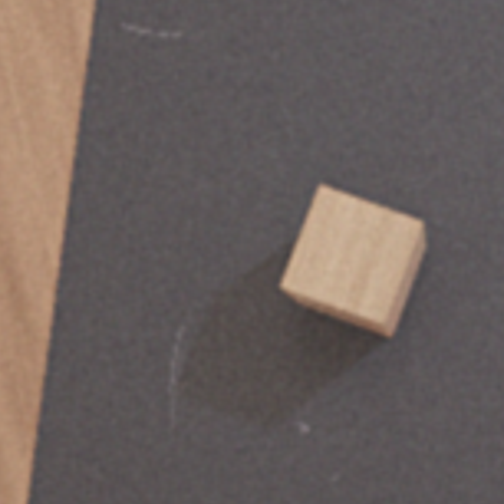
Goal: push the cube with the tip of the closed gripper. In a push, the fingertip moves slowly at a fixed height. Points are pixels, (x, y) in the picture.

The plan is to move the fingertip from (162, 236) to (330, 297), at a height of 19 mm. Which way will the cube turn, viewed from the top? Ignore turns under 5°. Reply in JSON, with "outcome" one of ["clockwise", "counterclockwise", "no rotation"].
{"outcome": "counterclockwise"}

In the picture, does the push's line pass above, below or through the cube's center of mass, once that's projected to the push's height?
Below it

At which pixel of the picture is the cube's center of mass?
(357, 264)
